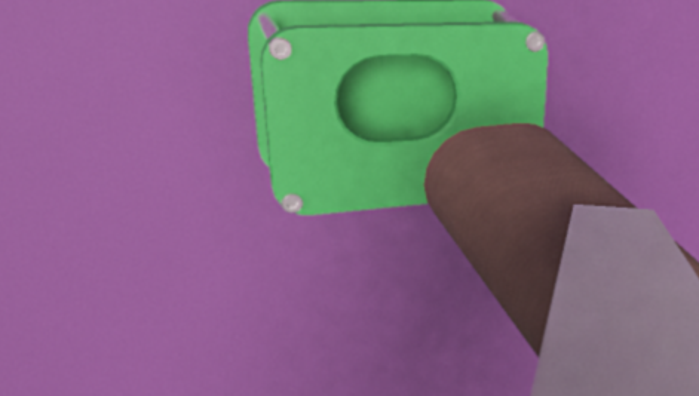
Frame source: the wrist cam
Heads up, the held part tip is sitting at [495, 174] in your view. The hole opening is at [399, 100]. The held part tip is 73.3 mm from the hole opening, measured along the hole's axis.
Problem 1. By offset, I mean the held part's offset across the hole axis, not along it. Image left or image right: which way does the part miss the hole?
Image right

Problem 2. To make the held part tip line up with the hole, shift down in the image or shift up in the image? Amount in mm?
down, 2.3 mm

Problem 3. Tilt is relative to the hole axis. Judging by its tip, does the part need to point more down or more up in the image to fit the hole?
down

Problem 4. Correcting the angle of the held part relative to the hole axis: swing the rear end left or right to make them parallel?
left

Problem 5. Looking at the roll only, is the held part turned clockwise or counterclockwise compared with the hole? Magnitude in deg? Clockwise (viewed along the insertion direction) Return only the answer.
counterclockwise, 1°

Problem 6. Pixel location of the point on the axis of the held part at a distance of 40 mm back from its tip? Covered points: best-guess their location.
[559, 243]

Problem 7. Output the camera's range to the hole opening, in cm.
30.2 cm

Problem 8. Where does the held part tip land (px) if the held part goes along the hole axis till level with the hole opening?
[421, 90]

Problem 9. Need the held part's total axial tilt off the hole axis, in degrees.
3°
